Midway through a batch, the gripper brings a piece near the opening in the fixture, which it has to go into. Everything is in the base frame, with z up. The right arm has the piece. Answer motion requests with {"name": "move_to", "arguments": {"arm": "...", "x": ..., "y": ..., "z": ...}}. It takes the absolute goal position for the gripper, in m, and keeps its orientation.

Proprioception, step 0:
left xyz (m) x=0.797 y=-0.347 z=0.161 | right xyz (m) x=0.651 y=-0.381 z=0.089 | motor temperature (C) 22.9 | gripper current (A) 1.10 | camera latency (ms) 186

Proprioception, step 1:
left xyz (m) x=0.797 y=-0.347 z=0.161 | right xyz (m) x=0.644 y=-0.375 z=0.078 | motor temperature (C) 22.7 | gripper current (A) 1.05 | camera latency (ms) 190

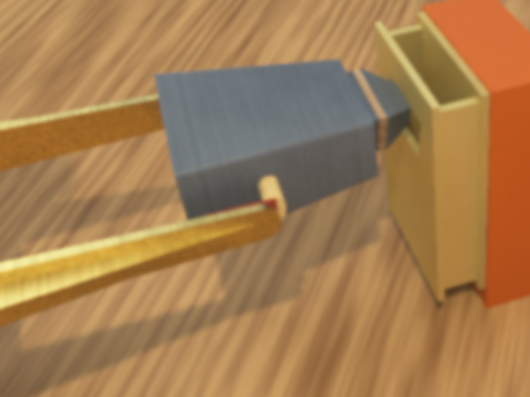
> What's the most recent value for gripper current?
1.05 A
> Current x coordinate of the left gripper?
0.797 m
